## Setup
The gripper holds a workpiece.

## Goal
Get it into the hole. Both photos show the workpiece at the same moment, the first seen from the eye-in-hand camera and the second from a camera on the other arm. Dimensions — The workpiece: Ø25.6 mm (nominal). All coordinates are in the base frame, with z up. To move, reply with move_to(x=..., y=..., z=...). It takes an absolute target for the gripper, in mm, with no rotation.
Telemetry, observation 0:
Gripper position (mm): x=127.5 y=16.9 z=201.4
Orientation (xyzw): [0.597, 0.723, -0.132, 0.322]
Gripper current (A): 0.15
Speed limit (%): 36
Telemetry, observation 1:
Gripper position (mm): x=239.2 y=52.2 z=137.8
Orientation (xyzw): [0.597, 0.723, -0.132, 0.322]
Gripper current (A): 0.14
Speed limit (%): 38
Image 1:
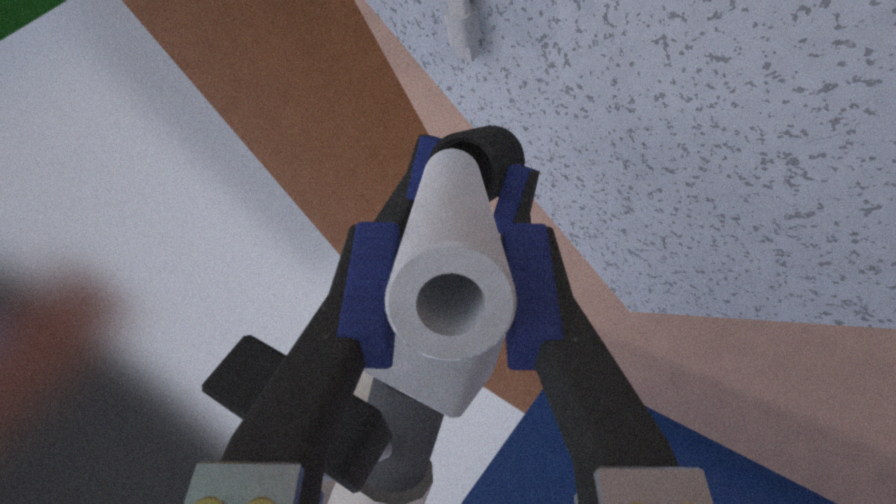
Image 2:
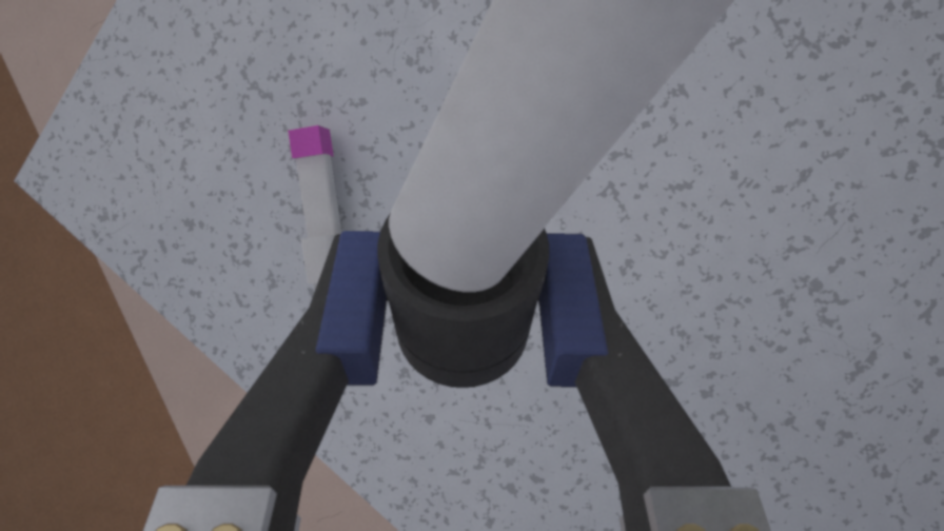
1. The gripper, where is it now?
x=239.2 y=52.2 z=137.8
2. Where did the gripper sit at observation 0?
x=127.5 y=16.9 z=201.4
